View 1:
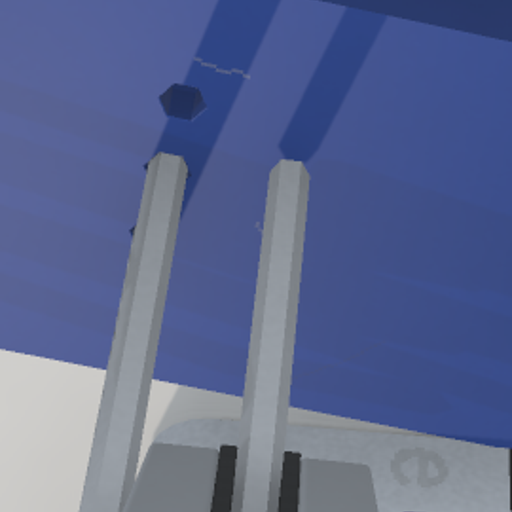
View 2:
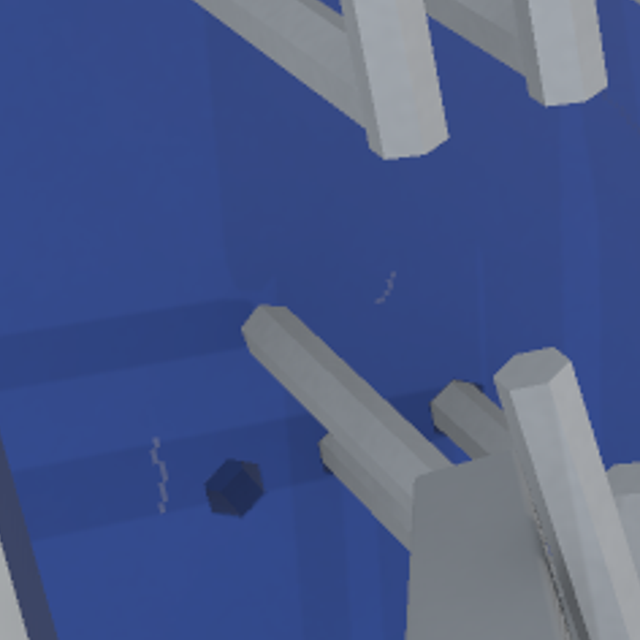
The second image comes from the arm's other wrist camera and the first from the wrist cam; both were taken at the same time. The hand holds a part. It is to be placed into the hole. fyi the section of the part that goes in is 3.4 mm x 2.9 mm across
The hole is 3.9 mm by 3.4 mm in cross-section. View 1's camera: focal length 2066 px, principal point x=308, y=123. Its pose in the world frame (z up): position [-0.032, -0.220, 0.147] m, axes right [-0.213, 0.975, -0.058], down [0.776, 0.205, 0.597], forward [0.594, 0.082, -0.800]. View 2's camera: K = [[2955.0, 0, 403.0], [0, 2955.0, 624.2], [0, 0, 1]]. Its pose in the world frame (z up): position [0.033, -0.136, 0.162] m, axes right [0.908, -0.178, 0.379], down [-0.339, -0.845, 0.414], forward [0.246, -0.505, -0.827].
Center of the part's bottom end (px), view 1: x=290, y=172
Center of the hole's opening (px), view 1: x=182, y=102
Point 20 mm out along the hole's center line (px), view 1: x=154, y=260
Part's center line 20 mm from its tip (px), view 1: x=272, y=335
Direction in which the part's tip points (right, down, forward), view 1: [0.06, -0.60, 0.80]
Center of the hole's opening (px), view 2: x=235, y=488
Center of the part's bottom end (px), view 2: x=266, y=328
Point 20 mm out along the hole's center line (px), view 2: x=358, y=628
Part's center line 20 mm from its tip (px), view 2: x=397, y=456
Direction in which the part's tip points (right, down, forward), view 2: [-0.38, -0.41, 0.83]
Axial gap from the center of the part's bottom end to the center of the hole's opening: 1.6 mm
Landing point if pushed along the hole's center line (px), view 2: x=257, y=319
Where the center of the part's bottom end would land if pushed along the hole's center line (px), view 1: x=291, y=160
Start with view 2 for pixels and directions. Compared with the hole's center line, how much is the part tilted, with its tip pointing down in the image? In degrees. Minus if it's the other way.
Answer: 0
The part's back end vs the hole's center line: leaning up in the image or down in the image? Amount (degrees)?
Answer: 0°
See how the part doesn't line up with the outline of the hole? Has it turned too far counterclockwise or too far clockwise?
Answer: counterclockwise
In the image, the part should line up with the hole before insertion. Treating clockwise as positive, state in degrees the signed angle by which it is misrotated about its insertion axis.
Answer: -7°
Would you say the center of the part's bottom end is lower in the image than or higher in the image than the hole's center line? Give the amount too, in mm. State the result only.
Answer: 10.5 mm higher
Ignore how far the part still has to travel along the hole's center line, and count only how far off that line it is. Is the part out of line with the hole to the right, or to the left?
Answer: right
